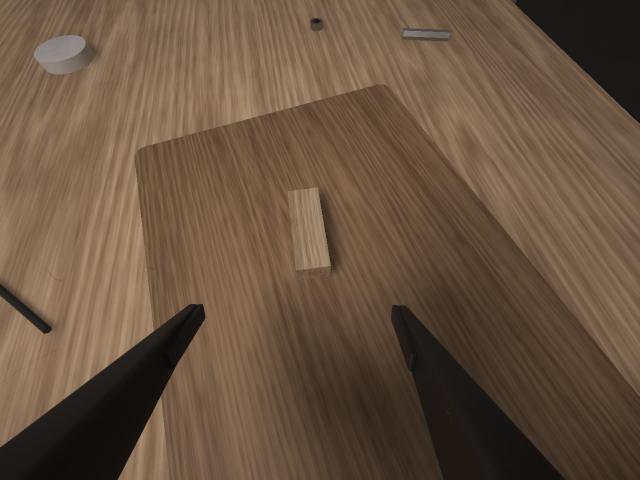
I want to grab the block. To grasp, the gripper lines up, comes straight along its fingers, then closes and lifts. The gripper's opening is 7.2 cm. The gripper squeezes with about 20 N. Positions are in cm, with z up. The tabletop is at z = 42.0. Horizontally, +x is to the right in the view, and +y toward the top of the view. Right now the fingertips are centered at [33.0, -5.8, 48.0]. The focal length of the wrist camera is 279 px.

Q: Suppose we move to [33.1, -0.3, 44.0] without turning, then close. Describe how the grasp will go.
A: The fingers miss it, and close on air.

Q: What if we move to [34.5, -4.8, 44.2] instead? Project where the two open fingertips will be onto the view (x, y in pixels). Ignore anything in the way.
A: [264, 308] and [402, 308]

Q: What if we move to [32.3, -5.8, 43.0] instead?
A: [226, 332] and [358, 333]

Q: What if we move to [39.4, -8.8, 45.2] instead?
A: [365, 394] and [535, 396]
